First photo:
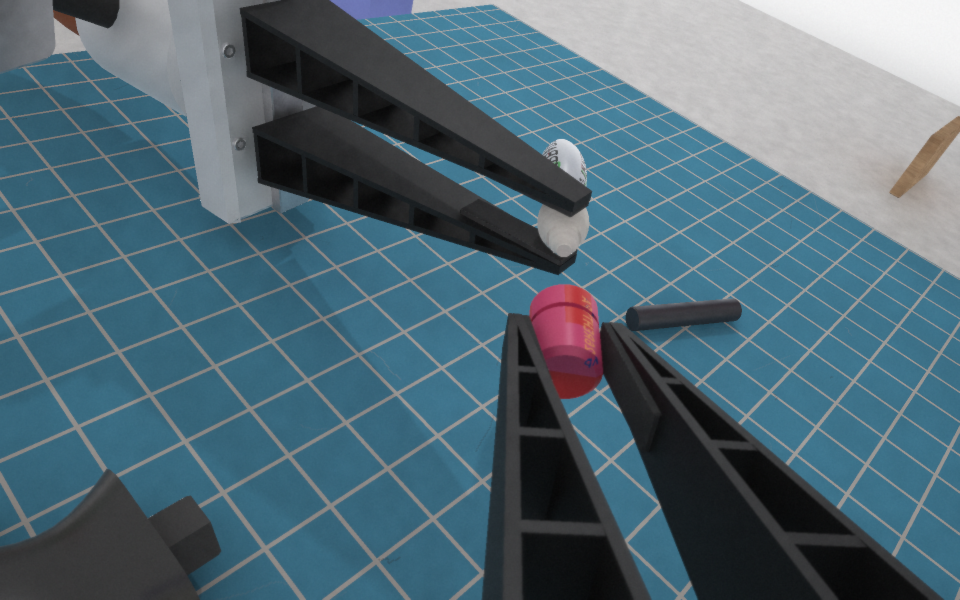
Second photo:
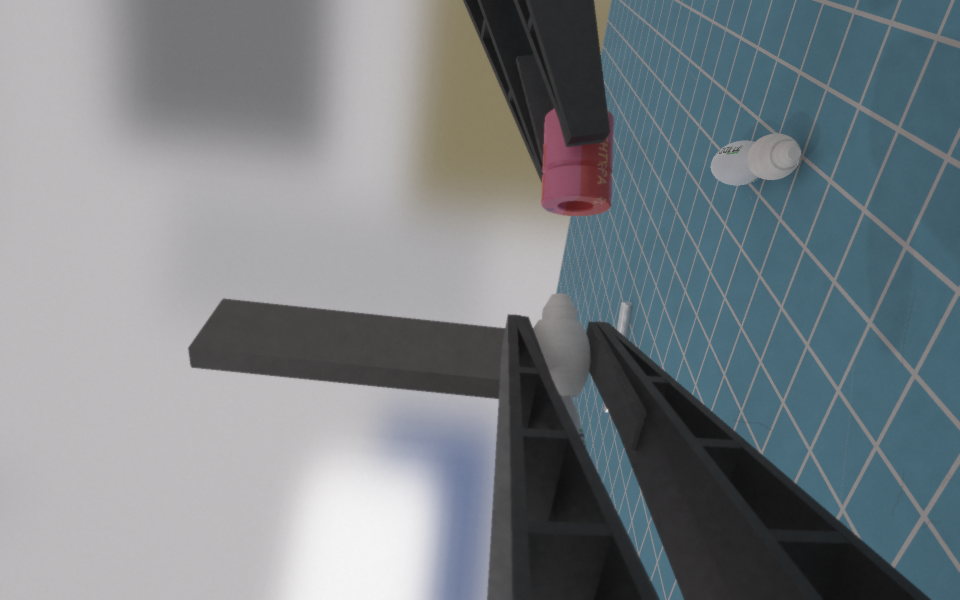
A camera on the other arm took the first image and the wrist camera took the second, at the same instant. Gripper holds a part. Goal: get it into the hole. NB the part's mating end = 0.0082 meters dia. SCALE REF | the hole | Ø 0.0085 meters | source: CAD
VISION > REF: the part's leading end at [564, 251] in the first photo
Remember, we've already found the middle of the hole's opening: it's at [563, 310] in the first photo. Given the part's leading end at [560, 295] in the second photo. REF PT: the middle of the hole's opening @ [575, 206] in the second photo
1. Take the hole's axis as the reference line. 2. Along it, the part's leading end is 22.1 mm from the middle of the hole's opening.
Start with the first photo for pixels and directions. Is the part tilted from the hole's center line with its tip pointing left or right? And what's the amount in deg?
0 degrees
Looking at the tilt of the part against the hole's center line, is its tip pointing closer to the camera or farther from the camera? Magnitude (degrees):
0 degrees
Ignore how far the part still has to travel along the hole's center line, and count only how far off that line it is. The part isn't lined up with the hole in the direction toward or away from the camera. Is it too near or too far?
Too near
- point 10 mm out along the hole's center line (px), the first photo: [562, 286]
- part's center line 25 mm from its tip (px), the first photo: [562, 204]
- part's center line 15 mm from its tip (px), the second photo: [557, 358]
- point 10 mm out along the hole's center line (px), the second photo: [574, 246]
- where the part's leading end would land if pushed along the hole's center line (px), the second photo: [564, 205]
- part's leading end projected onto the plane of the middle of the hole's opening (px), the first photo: [565, 300]
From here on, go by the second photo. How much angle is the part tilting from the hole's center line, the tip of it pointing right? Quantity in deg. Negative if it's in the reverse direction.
0
